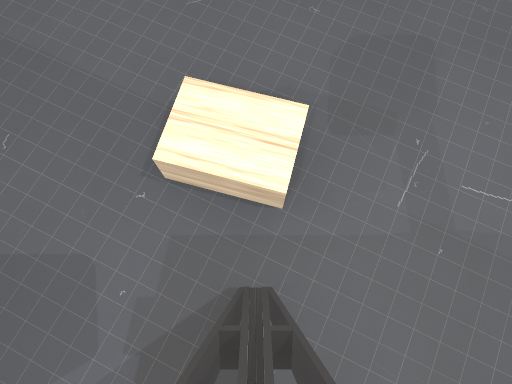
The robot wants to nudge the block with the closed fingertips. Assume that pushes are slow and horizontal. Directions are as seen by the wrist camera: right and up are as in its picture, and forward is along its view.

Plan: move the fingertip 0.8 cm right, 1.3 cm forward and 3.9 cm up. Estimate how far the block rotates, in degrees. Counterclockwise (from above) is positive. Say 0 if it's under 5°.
18
